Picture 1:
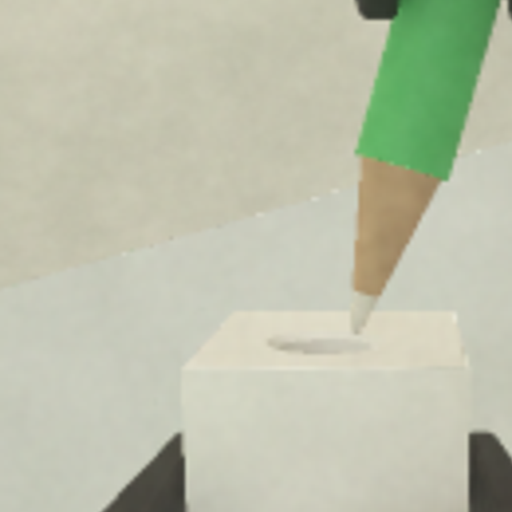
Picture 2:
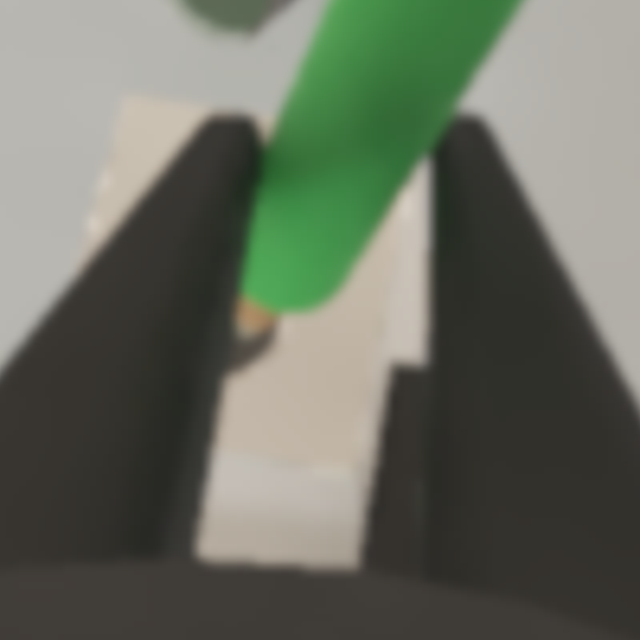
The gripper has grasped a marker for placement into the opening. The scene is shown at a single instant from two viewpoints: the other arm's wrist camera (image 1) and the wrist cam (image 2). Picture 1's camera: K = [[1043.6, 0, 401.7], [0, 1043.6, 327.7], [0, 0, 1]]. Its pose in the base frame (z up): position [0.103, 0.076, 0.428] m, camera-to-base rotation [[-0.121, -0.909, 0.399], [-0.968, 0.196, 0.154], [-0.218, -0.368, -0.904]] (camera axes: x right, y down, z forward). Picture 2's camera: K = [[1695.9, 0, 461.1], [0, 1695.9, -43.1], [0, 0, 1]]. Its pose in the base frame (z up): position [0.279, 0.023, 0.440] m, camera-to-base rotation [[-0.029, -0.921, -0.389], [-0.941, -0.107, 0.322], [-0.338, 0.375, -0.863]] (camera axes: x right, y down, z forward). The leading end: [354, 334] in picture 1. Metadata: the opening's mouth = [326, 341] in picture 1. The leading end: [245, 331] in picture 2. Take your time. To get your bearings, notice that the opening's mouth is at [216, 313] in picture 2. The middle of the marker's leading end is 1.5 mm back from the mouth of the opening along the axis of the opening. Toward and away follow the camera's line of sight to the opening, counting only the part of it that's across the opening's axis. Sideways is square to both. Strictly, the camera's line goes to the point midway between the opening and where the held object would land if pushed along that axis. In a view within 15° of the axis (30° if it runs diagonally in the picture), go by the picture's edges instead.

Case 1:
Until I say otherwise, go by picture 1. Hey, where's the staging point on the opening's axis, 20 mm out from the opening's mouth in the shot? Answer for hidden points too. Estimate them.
[324, 203]

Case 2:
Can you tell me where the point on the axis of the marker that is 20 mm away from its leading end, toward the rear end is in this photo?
[392, 199]

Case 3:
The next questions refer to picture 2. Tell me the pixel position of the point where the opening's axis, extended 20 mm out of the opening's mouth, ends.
[194, 248]

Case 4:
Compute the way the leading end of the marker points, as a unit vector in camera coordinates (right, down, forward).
[-0.29, 0.52, 0.80]

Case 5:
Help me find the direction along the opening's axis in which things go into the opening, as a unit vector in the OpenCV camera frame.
[-0.01, 0.53, 0.85]

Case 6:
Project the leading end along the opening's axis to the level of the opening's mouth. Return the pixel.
[246, 335]

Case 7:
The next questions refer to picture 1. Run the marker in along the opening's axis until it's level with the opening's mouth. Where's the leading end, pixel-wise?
[354, 344]

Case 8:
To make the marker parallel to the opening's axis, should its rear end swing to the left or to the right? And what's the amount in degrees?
16.2 degrees left

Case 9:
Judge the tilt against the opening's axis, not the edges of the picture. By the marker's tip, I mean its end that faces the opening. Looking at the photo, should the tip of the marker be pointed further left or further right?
It should be pointed further right.

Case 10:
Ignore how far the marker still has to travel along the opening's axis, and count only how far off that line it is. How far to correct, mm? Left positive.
4.1 mm

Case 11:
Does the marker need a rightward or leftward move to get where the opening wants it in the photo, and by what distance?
Leftward, 4.1 mm

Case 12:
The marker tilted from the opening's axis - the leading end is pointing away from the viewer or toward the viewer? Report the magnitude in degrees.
2.5 degrees toward

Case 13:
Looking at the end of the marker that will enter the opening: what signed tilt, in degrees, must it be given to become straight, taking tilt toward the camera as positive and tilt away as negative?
-2.5°

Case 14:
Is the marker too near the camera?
Yes
